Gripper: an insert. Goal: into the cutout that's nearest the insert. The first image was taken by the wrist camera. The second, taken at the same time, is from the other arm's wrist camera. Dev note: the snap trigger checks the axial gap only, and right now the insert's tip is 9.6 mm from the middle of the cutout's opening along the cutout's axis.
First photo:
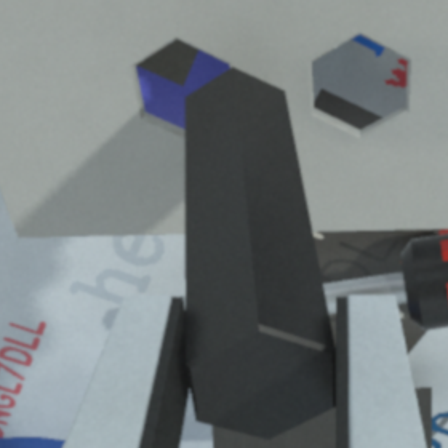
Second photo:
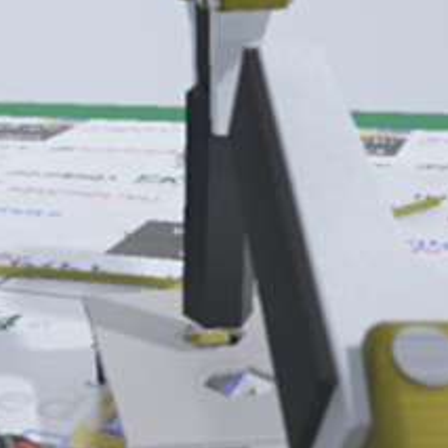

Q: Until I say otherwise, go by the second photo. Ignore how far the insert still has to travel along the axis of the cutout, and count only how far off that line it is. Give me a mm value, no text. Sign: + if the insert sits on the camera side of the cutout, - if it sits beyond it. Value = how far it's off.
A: 10.2
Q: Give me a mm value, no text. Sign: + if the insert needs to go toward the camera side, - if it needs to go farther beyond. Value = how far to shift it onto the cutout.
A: -10.2
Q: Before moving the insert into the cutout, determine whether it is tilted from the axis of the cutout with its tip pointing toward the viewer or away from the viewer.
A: away
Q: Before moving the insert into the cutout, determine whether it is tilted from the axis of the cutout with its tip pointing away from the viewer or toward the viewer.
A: away
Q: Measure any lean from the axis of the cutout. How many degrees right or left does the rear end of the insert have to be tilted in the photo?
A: 3° left.
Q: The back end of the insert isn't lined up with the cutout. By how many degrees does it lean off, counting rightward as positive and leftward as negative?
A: +3°
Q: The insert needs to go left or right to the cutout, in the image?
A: Left
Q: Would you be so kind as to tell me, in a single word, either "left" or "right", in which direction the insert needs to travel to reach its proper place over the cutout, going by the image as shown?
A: left
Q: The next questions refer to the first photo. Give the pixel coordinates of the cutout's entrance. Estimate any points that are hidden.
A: (185, 92)
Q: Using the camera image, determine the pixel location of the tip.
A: (237, 118)
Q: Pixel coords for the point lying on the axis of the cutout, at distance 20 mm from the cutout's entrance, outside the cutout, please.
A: (169, 151)
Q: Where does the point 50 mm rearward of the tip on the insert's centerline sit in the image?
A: (255, 305)
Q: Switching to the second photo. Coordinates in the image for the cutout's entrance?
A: (210, 334)
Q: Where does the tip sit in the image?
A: (217, 315)
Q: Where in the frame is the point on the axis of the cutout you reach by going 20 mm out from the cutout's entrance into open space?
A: (208, 267)
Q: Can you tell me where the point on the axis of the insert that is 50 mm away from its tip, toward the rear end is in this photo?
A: (221, 143)
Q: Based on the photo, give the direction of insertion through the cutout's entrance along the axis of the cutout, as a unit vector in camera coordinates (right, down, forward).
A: [0.05, 0.99, 0.13]
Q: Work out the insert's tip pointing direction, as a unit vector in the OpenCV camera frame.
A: [0.02, 0.96, 0.26]
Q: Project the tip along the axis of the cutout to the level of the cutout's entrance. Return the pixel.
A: (218, 348)
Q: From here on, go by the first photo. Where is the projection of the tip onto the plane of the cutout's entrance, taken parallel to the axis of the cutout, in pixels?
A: (241, 91)
